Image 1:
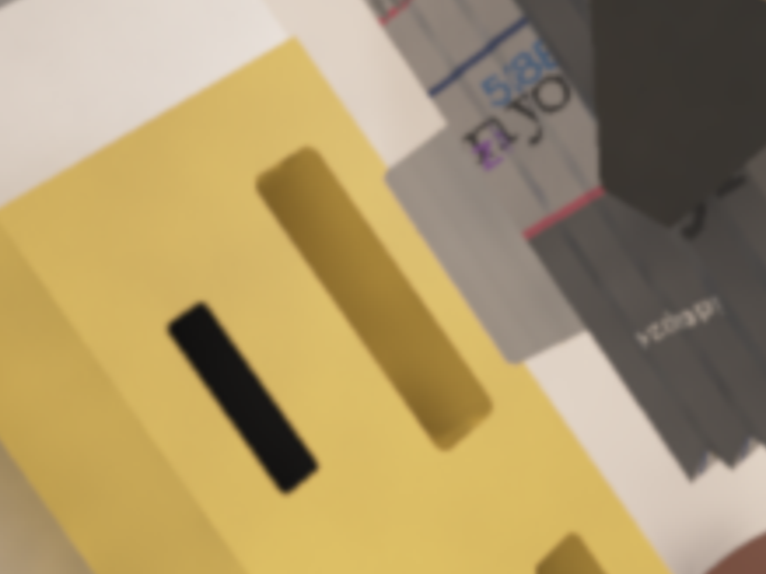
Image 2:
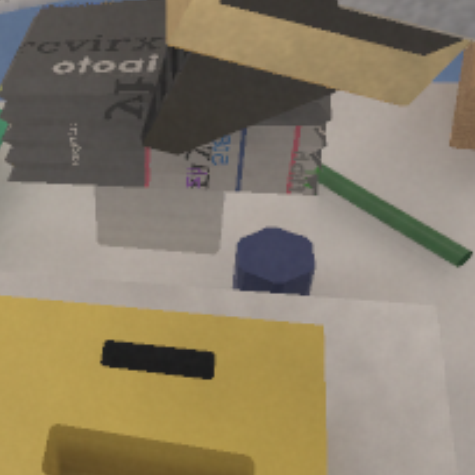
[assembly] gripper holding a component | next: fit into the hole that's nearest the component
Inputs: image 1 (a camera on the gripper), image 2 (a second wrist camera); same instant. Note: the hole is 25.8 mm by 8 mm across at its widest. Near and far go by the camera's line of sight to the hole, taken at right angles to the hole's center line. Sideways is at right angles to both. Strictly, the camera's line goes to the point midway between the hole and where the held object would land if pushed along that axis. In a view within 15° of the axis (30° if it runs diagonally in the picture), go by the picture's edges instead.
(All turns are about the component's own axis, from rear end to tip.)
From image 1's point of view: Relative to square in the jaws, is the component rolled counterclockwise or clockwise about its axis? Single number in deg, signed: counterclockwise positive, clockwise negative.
-7.2

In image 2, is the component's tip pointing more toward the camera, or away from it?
Away

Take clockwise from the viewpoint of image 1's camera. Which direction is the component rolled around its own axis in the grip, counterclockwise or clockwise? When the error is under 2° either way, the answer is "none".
Clockwise
